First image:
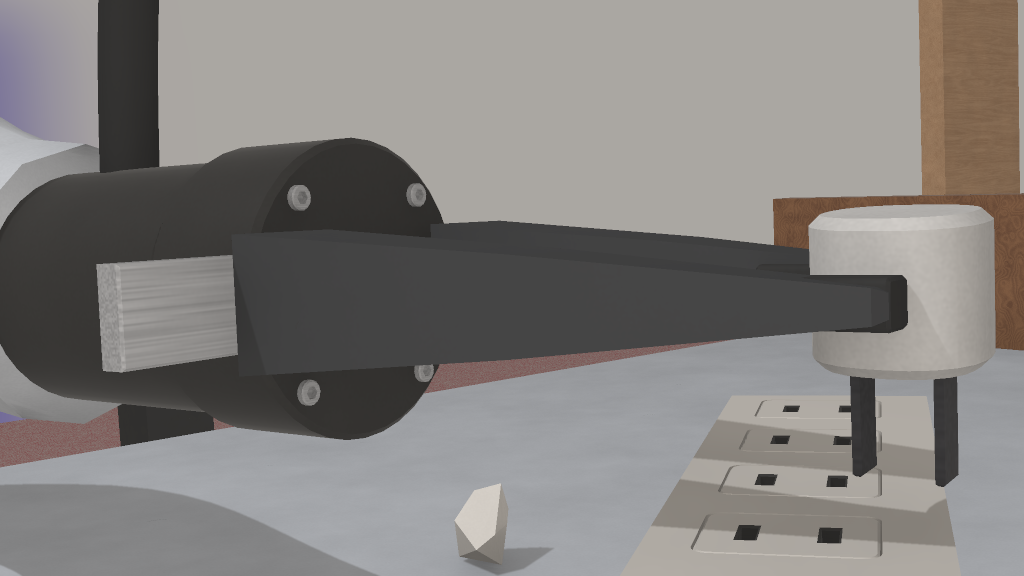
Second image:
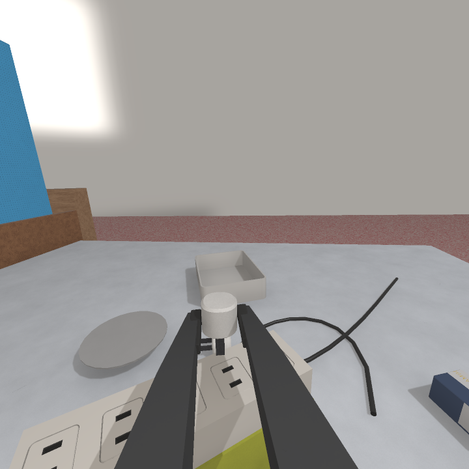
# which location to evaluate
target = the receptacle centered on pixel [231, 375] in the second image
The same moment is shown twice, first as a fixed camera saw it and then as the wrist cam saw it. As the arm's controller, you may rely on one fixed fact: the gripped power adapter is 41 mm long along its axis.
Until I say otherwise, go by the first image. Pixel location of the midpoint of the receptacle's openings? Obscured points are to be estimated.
(788,533)

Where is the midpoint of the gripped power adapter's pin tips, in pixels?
(905,476)

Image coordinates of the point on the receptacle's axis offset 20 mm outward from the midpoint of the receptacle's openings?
(784,408)

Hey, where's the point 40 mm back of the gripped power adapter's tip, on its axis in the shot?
(899,216)

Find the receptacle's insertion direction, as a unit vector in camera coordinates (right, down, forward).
[0.05, 0.99, 0.09]

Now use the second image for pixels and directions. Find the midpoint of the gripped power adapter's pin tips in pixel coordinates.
(219,348)

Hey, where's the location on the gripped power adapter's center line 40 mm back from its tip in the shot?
(219,300)

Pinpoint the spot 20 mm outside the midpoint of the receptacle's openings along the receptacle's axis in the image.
(230,352)

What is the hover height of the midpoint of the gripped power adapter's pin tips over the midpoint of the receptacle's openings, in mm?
9 mm

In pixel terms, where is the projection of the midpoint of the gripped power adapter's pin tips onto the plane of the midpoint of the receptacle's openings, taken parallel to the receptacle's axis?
(220,358)

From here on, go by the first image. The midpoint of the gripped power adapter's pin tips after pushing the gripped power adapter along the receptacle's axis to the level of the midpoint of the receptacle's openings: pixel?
(906,536)

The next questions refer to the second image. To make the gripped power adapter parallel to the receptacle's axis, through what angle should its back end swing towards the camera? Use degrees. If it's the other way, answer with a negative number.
0.8

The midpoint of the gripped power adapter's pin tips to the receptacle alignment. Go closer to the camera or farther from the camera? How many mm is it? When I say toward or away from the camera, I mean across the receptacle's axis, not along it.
Closer, 16 mm

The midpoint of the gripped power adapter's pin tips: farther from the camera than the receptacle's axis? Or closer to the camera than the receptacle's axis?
Farther

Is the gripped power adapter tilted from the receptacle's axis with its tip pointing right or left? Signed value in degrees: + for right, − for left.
-2.3

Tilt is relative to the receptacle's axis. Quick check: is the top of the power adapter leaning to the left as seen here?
No.

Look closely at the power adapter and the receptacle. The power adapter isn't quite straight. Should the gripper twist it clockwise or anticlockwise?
anticlockwise

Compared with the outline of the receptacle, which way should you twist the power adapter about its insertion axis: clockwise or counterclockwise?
Twist it counterclockwise.

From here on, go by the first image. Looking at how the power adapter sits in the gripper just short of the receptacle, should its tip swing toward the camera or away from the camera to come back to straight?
Its tip should swing 2.4° toward the camera.

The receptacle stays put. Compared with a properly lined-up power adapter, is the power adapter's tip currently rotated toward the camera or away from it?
The tip is rotated 2.4° away from the camera.
